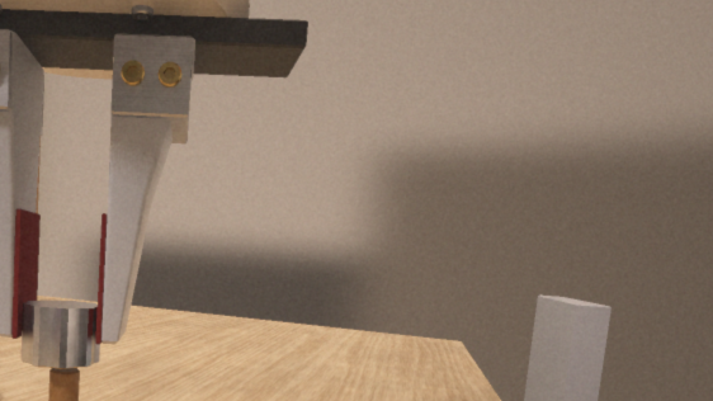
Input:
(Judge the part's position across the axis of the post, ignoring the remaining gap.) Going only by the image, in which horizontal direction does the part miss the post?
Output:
Leftward

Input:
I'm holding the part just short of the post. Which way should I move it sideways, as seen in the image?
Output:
Right.

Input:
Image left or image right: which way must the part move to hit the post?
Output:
Image right
